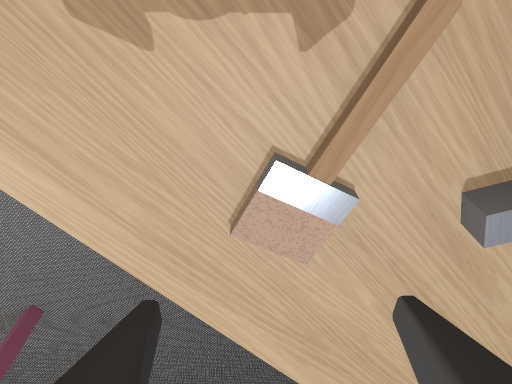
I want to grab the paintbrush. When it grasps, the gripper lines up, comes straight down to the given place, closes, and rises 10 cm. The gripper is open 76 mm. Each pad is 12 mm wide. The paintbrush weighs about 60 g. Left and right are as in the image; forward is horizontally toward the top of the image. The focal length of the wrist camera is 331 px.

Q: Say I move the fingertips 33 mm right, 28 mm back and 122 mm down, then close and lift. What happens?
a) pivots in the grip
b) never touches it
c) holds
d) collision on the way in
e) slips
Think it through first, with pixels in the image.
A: Open fingertips: (254, 189) and (364, 188)
Their height above the table: 16 mm
Way in: clear.
Between the pads: nothing. They close 3 mm short of it.
Answer: b
